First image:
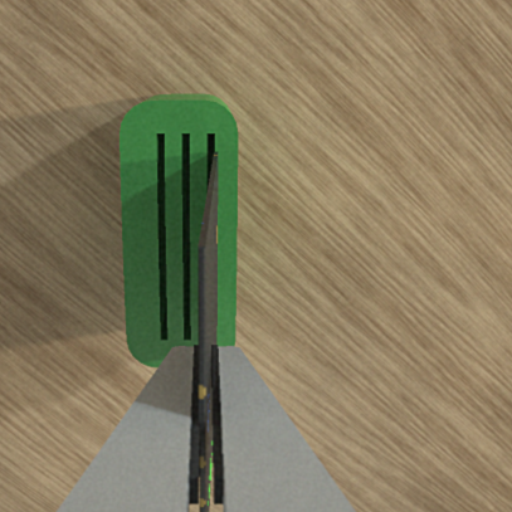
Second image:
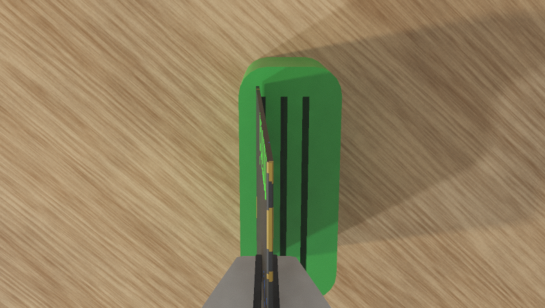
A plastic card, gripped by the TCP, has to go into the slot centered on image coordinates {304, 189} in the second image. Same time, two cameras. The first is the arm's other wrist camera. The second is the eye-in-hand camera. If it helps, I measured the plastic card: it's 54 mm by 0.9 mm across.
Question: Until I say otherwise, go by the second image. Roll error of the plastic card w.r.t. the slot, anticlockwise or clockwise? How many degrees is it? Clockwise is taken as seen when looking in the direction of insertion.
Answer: 0.0°

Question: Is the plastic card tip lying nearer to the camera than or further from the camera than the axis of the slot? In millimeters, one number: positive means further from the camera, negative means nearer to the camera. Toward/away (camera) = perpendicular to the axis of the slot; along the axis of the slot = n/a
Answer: -5
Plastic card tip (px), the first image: [215, 256]
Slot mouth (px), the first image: [162, 241]
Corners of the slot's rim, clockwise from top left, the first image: [156, 135], [164, 135], [167, 338], [160, 338]
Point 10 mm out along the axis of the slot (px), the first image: [159, 252]
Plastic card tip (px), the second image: [257, 178]
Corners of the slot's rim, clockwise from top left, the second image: [302, 98], [309, 98], [306, 273], [299, 273]
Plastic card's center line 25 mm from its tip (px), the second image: [259, 205]
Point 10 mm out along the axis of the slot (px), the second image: [306, 199]
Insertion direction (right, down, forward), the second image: [0.00, -0.24, 0.97]
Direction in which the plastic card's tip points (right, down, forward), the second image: [-0.04, -0.23, 0.97]
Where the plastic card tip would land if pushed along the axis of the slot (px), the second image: [257, 177]
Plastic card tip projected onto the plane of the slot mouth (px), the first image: [215, 255]

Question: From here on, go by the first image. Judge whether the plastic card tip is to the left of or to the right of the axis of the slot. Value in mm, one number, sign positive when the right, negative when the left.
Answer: 14

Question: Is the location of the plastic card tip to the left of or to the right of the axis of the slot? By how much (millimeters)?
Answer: Right, 14 mm
